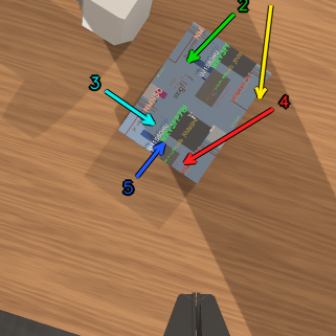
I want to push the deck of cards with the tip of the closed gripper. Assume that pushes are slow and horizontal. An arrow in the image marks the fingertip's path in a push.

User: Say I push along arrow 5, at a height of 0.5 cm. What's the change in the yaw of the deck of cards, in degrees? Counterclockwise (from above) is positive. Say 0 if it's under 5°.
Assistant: 0
